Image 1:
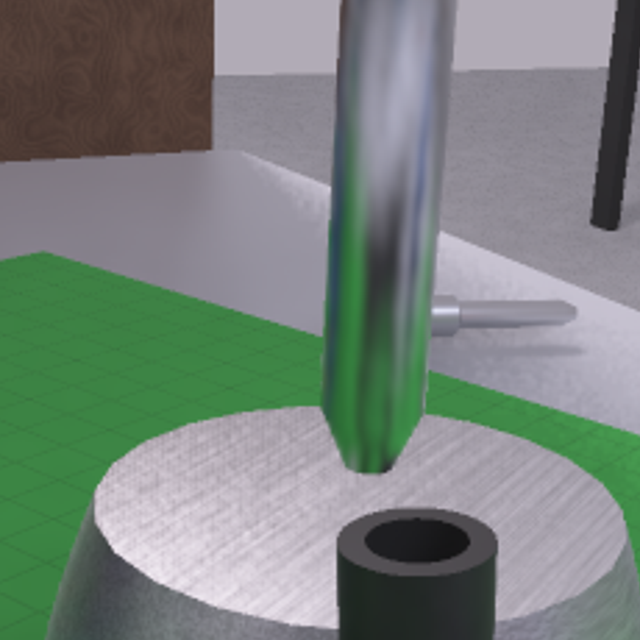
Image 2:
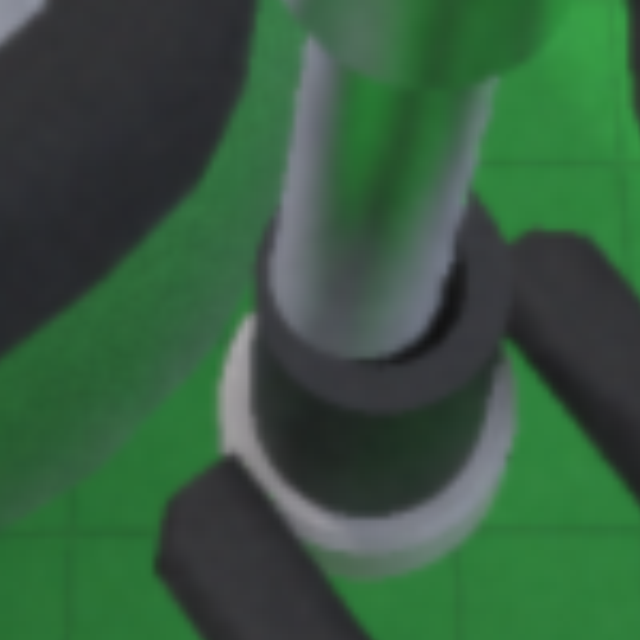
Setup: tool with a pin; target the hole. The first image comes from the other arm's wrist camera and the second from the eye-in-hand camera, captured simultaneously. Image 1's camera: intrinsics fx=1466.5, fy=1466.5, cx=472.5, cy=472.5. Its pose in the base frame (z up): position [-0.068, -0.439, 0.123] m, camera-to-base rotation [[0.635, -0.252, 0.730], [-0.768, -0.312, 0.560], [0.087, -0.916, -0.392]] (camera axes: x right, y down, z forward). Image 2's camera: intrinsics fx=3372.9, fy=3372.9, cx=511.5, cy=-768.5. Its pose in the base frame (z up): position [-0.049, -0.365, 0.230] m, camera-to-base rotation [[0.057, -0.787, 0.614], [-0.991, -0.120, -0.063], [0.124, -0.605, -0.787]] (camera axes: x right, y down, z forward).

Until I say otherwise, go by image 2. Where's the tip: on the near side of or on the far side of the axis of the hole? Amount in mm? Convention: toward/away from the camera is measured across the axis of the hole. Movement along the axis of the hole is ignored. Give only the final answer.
3.9 mm to the near side
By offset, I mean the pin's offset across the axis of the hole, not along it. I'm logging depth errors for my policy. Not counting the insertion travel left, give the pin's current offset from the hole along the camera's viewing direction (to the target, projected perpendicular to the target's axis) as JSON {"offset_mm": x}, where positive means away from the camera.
{"offset_mm": -3.9}
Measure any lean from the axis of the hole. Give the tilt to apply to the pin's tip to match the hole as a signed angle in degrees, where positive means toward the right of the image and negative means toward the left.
+2.4°
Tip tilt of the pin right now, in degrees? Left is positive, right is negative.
+2.4°
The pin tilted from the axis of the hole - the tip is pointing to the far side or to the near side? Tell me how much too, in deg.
2.7° to the near side
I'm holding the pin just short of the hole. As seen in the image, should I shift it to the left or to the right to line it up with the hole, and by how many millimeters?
To the right, 1.4 mm
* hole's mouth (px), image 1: [417, 540]
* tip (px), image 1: [368, 464]
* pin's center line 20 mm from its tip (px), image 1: [386, 192]
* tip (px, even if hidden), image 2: [349, 311]
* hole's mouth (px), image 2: [382, 280]
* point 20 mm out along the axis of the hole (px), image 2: [401, 123]
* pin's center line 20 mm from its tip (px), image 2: [388, 128]
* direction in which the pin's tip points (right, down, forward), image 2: [-0.12, 0.62, 0.78]
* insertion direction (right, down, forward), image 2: [-0.07, 0.58, 0.81]
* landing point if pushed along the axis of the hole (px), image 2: [344, 359]
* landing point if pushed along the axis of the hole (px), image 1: [368, 550]
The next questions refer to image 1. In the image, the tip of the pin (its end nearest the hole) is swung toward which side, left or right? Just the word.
left
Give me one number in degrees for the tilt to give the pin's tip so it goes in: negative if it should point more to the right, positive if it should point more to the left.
-3.6°
